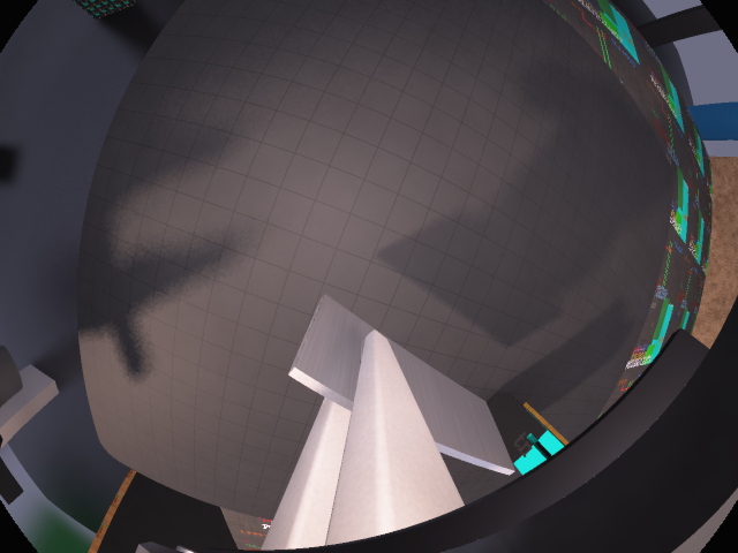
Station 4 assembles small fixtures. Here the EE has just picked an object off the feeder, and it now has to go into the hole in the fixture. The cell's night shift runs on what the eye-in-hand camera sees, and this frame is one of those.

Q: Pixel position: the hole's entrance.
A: [551, 459]

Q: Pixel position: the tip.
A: [497, 435]

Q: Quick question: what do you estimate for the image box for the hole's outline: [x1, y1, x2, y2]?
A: [526, 433, 578, 488]

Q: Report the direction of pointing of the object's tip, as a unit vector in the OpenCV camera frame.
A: [0.78, 0.59, 0.19]

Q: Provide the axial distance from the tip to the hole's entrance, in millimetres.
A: 33 mm

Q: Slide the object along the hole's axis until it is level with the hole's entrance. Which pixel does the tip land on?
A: [526, 451]

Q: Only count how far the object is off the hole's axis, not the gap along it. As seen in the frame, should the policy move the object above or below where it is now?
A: Below

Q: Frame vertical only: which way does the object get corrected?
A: Toward the bottom

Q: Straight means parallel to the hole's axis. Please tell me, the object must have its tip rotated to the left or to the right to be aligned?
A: To the left.

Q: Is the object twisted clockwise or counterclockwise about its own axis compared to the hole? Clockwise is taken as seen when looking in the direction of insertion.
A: clockwise

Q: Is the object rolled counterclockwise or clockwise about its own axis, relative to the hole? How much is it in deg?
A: clockwise, 12 degrees
